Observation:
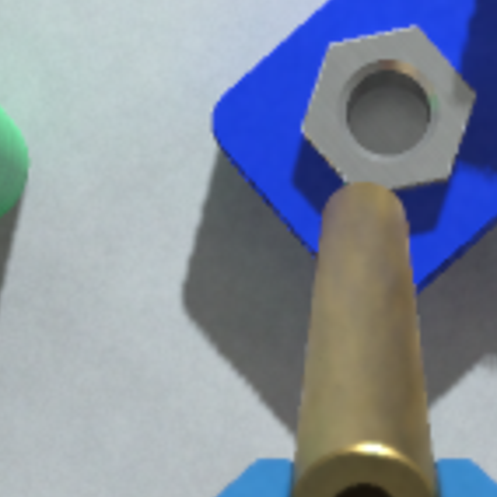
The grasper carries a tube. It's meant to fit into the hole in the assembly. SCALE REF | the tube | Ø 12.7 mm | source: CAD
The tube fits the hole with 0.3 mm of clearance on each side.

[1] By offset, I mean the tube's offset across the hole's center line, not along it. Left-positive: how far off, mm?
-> 3.4 mm
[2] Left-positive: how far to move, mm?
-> -3.4 mm
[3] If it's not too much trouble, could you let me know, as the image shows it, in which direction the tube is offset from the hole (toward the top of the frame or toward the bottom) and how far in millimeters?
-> Toward the bottom of the frame, 19.3 mm
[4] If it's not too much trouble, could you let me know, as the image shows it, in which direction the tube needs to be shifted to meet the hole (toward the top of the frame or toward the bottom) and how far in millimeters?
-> Toward the top of the frame, 19.3 mm
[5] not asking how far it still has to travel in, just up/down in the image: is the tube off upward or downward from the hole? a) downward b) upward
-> a
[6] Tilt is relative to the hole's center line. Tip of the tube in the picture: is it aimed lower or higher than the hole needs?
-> higher
